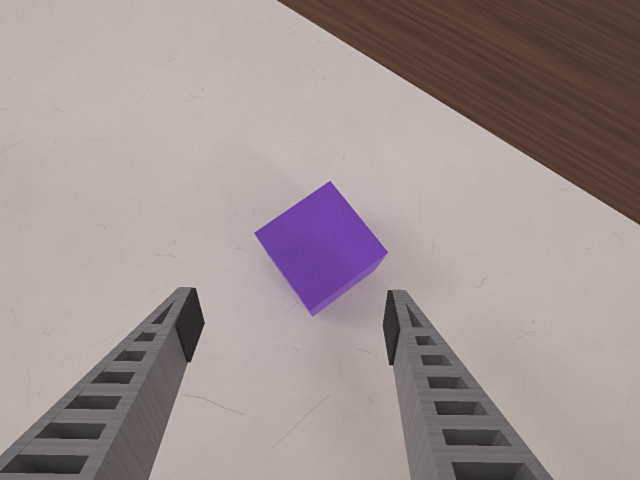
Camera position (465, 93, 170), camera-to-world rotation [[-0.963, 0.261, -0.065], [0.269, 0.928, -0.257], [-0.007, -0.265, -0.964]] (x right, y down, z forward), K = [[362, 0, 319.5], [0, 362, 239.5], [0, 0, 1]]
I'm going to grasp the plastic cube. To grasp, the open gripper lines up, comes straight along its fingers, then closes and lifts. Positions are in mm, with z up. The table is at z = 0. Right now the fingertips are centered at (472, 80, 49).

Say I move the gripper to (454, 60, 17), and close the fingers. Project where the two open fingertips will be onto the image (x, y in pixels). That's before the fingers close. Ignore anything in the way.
(256, 255) and (397, 257)

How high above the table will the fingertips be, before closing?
17 mm

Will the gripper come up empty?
No.

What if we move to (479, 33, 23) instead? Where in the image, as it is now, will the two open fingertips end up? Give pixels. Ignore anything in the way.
(184, 208) and (324, 209)

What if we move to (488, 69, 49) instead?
(148, 286) and (329, 288)
